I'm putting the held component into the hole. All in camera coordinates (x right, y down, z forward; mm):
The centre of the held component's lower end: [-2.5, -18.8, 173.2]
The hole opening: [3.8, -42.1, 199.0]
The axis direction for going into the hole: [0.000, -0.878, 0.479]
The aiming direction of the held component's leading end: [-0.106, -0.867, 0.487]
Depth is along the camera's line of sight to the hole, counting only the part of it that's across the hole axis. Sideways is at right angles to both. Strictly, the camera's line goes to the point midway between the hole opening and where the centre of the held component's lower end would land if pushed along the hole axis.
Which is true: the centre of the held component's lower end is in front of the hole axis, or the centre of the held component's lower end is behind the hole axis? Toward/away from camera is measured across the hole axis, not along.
In front
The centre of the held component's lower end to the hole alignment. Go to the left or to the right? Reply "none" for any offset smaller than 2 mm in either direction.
Right
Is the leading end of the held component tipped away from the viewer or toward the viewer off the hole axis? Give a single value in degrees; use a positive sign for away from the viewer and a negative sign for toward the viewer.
0.7
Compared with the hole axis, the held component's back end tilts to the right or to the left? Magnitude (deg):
6.1° right
